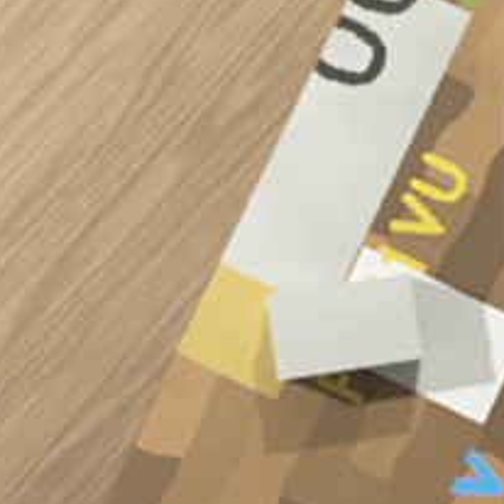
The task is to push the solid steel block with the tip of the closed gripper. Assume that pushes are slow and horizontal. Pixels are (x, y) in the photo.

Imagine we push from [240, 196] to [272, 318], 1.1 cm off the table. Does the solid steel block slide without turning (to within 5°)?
No.
